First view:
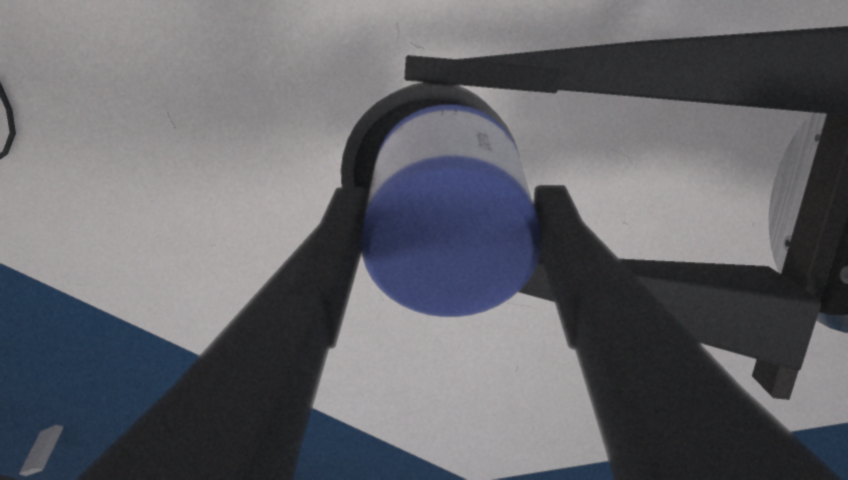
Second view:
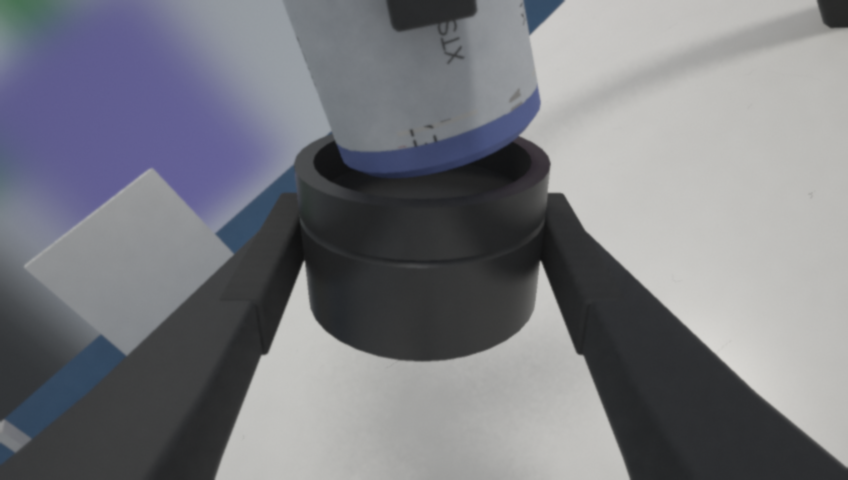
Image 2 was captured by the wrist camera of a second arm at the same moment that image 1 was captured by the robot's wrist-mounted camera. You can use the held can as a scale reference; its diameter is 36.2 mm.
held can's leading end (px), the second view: [441, 135]
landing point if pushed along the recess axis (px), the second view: [441, 163]
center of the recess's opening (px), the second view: [422, 155]
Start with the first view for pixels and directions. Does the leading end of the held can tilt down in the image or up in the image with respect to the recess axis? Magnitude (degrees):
16.0° up
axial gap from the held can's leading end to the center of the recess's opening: 5.4 mm
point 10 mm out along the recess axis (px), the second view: [422, 103]
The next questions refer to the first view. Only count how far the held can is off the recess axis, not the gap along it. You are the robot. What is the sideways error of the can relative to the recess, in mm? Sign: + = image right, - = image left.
+4.6 mm
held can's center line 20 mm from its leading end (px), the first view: [449, 210]
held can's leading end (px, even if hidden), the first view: [447, 170]
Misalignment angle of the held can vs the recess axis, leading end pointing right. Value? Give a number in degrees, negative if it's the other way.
-1.2
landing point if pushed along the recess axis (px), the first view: [447, 166]
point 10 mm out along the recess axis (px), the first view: [429, 185]
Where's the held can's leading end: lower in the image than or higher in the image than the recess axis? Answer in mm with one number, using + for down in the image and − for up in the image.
-3.1
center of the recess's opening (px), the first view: [430, 177]
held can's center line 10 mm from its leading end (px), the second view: [426, 81]
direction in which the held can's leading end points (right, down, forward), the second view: [0.27, 0.84, 0.47]
